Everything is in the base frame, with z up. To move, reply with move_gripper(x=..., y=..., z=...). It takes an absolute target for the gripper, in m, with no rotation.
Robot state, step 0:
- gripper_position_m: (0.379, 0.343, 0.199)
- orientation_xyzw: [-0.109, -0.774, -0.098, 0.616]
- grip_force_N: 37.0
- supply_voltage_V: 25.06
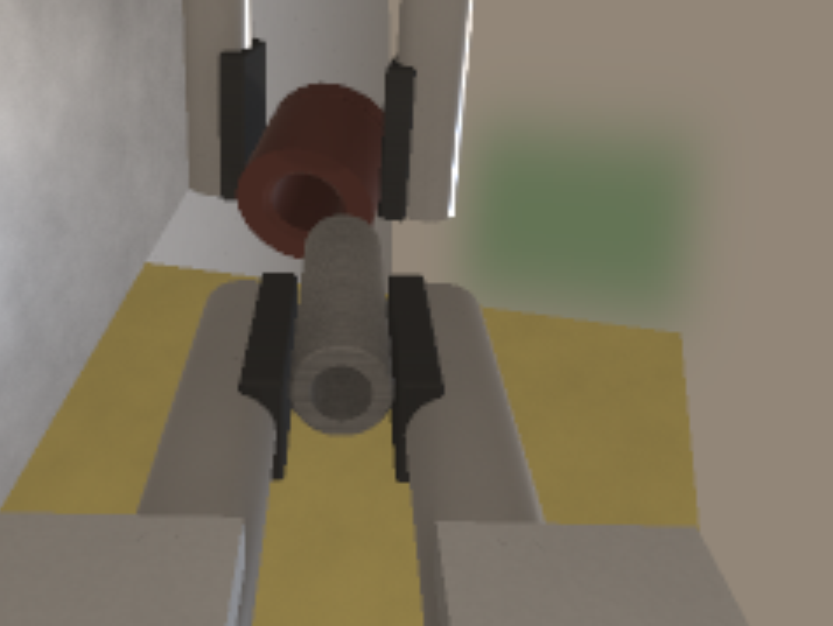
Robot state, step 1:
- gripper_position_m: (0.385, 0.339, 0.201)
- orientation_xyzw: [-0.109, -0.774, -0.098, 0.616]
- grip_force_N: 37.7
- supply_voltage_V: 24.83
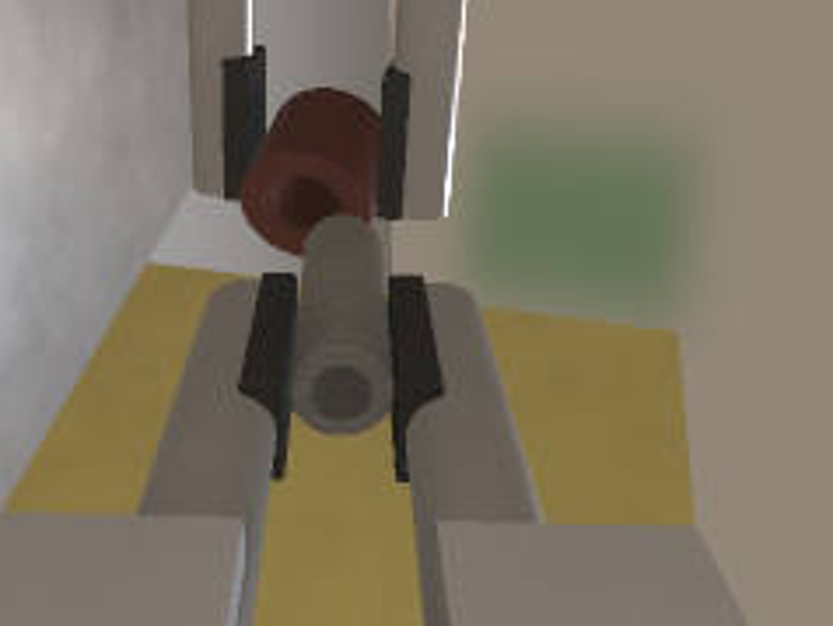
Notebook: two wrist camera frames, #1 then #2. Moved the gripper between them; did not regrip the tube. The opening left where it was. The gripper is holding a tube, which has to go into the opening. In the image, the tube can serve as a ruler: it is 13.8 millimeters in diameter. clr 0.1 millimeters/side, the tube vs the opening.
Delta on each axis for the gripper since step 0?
(0.006, -0.004, 0.002)
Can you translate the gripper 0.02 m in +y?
move_gripper(x=0.385, y=0.359, z=0.201)
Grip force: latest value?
37.7 N
